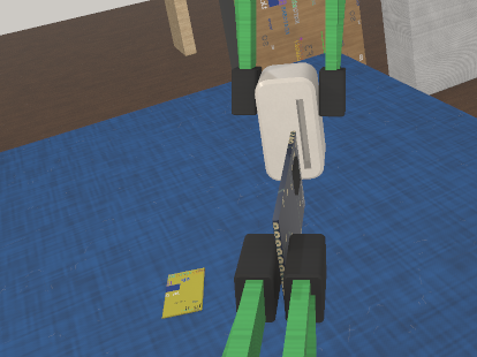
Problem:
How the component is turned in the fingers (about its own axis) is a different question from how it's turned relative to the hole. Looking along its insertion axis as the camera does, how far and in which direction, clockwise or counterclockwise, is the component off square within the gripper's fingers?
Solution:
It's 4° counterclockwise off square in the fingers.
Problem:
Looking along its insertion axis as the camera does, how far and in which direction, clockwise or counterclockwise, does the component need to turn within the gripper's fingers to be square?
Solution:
It needs to turn 4° clockwise in the fingers.
